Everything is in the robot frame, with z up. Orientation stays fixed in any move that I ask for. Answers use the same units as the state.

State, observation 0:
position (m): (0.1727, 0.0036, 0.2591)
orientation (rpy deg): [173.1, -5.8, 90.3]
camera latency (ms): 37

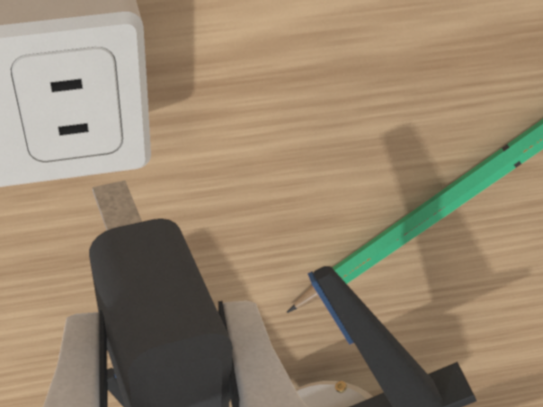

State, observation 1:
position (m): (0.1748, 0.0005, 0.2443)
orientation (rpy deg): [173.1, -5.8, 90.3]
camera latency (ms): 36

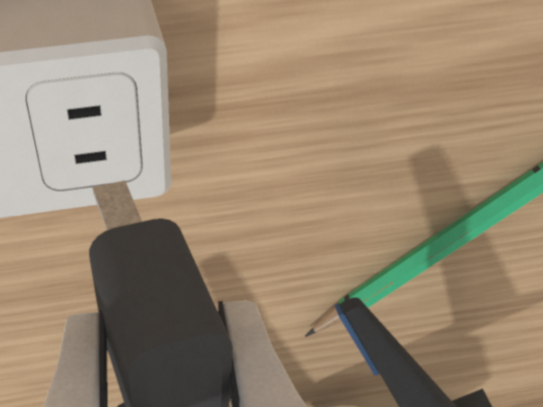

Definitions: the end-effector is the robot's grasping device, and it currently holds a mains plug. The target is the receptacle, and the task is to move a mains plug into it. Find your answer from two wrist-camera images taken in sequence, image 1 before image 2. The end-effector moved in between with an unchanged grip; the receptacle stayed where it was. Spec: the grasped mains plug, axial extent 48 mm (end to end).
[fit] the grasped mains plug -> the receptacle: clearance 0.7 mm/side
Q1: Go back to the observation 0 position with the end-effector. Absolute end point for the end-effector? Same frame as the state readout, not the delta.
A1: (0.1727, 0.0036, 0.2591)
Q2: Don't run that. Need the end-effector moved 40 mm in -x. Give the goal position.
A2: (0.1348, 0.0005, 0.2443)
